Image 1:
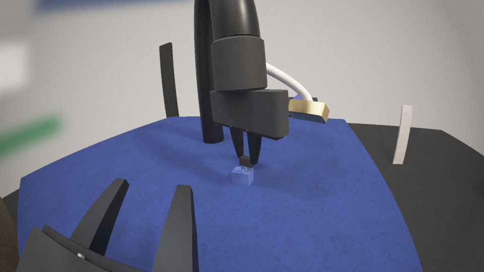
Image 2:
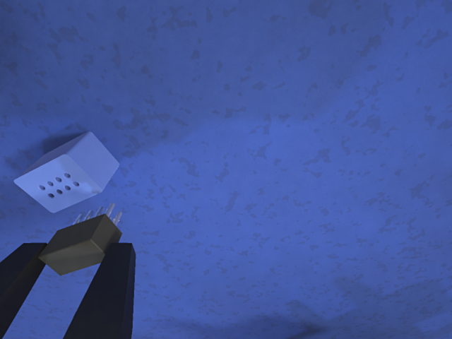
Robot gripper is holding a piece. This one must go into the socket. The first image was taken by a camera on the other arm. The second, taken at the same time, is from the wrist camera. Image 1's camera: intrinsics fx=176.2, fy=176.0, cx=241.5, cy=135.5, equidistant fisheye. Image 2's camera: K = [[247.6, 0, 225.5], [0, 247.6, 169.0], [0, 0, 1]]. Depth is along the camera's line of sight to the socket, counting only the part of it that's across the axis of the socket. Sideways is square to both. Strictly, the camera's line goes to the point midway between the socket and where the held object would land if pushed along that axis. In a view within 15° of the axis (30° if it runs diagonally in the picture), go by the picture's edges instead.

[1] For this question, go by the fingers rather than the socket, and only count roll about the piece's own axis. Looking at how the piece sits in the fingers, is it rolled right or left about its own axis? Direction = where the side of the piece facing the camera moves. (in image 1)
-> right

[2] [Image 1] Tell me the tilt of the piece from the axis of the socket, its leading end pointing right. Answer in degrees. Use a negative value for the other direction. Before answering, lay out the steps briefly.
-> Leading end at (246, 170)
20 mm back along its center line: (247, 159)
If it were straight, that would be at (246, 159)
The difference has a component of 1.1 px right
At about 0.66 px/mm, that's 1.1 / 0.66 = 1.7 mm
Its rear end leans asin(1.7 / 20) = 5° that way, so its leading end points left
Answer: -5

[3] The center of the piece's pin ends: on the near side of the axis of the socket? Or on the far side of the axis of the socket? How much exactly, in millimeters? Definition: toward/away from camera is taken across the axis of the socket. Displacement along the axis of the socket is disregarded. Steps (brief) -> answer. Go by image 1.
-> Image 1: leading end at (246, 170), socket at (242, 170)
Image 2: leading end at (100, 214), socket at (58, 186)
Let g be the gap along the axis, d the offset away from image 1's camera, and s the offset to the right in image 1
s ≈ 7.5 mm
In image 1 it looks -0.9 mm out along the axis: 0.88 g + 0.48 d - 0.01 s = -0.9
In image 2 it looks 19.2 mm across the axis (right is positive): -0.99 d - 0.16 s = 19.2
Solving: g = 10.3 mm, d = -20.6 mm
Answer: 20.6 mm to the near side

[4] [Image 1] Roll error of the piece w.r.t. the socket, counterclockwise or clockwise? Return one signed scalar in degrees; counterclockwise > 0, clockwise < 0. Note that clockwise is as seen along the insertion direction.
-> -5

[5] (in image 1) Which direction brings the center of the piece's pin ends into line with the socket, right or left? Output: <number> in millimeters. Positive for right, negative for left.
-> -7.5

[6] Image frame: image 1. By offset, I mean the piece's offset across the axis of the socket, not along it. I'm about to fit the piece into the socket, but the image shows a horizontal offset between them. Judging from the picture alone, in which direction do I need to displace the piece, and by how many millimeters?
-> Left, 7.5 mm.

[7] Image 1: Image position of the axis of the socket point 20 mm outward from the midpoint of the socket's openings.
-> (241, 159)

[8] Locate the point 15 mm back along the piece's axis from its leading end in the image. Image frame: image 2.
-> (84, 241)

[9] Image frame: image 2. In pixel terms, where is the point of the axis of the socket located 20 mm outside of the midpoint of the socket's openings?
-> (28, 219)

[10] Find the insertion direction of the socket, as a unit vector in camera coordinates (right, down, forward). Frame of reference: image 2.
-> [0.01, -0.57, 0.82]

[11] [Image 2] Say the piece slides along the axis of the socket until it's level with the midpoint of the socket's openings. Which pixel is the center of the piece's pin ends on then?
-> (110, 198)

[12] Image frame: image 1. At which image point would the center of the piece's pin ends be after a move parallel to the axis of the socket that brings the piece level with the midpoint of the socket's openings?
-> (247, 176)
